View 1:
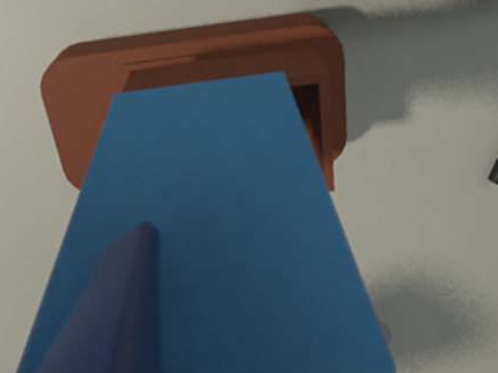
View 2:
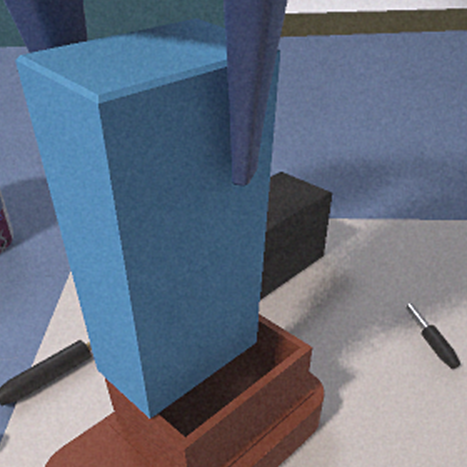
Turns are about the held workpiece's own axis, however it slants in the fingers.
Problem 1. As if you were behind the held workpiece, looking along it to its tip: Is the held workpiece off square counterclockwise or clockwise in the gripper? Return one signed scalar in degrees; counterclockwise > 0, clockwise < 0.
-29
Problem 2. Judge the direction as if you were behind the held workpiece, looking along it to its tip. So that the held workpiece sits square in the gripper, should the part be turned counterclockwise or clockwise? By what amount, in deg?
29 degrees counterclockwise
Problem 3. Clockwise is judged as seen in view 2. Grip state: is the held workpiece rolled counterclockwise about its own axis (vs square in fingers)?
no
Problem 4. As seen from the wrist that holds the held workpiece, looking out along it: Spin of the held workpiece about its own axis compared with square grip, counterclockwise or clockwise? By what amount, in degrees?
29 degrees clockwise
